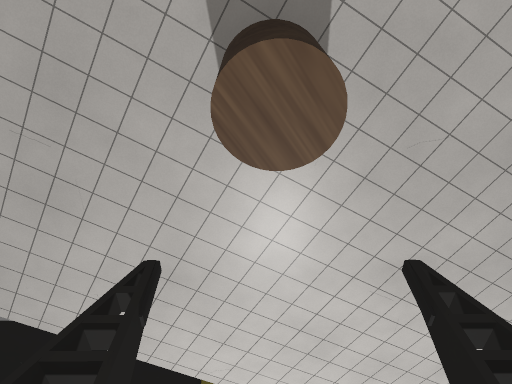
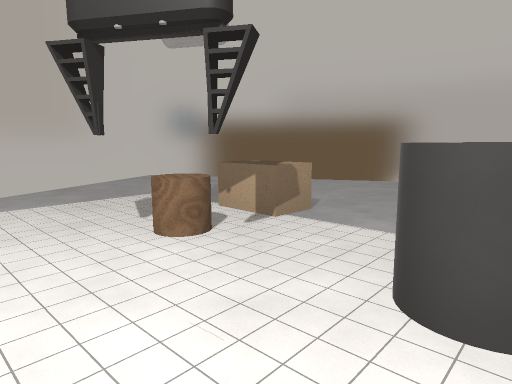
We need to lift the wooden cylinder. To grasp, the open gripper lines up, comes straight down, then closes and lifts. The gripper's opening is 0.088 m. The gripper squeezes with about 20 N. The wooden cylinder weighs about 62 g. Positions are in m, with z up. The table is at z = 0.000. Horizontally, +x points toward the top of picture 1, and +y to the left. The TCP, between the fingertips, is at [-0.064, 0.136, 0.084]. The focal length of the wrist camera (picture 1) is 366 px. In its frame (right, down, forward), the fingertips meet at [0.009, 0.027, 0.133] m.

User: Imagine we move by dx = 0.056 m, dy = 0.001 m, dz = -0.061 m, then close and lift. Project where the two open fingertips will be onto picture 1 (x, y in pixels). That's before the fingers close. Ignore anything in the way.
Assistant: [170, 65] and [378, 65]

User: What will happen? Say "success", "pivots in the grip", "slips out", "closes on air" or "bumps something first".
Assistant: success
